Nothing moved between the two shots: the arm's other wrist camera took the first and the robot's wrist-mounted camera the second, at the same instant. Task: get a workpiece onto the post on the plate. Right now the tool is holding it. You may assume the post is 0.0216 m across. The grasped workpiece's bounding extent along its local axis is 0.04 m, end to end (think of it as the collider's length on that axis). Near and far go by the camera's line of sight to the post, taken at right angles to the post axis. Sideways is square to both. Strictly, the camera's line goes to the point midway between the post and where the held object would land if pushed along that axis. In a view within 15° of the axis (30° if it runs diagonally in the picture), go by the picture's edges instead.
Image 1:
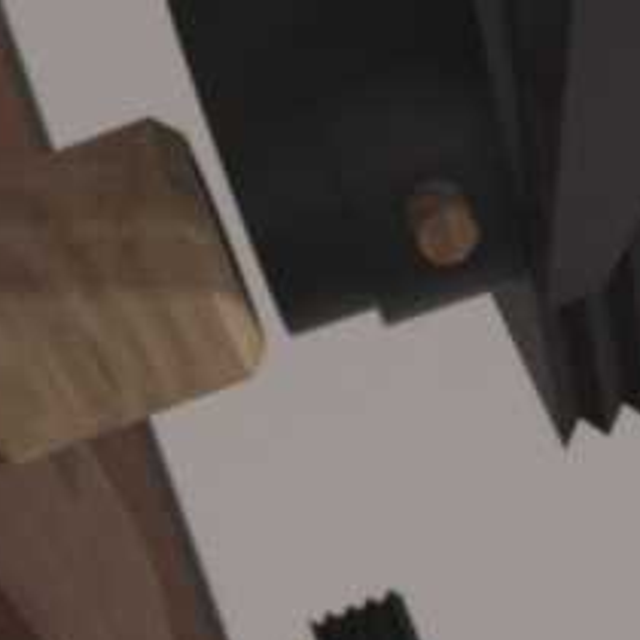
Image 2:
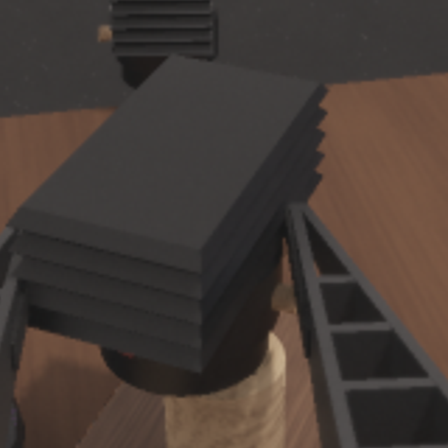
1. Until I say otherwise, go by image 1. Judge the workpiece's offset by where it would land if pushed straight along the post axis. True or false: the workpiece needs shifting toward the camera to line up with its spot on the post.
True
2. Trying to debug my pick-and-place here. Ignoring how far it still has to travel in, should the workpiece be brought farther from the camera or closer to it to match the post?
Closer
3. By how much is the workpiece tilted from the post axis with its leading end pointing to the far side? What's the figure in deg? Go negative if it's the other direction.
1
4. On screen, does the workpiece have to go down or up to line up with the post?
Down
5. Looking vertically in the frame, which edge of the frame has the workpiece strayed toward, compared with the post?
The top edge
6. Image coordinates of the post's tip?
[226, 243]
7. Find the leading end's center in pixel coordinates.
[229, 166]
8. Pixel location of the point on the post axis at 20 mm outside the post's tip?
[451, 160]
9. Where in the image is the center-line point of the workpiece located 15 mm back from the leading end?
[397, 109]
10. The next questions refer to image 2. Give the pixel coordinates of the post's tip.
[223, 348]
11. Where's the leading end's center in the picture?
[184, 340]
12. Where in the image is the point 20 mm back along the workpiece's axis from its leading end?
[184, 245]
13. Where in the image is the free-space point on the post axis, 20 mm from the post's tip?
[221, 255]
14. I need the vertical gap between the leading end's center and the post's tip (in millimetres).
2.4
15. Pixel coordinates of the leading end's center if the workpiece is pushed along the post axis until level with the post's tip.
[185, 351]
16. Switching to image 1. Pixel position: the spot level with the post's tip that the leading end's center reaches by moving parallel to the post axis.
[202, 176]
